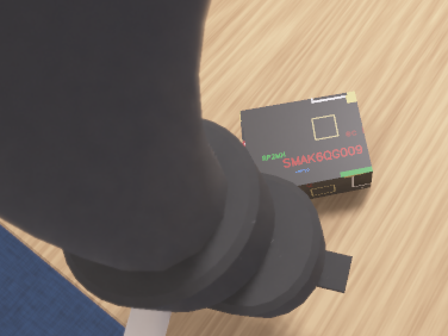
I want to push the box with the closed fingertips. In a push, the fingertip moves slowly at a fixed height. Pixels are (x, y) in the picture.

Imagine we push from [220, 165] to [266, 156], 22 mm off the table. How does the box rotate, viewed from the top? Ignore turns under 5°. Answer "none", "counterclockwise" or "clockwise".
none
